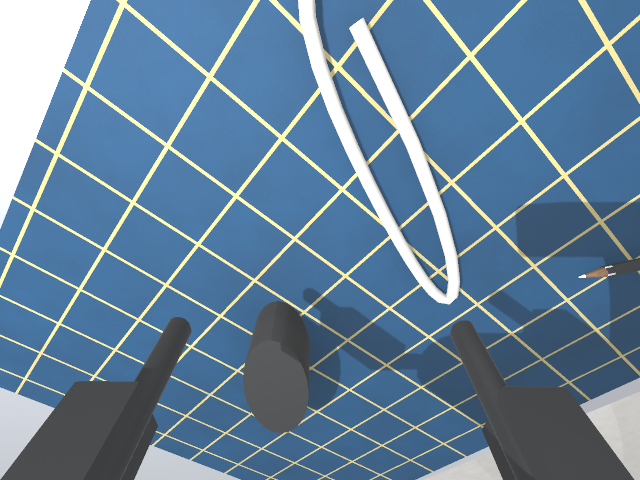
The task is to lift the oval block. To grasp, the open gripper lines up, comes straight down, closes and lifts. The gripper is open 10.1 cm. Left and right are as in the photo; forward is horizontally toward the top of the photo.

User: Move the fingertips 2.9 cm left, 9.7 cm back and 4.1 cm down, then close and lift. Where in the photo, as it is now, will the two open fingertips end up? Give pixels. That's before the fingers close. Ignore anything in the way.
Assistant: (200, 384) and (352, 386)

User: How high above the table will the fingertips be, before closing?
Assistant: 2.8 cm

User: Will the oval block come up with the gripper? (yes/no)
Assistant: yes
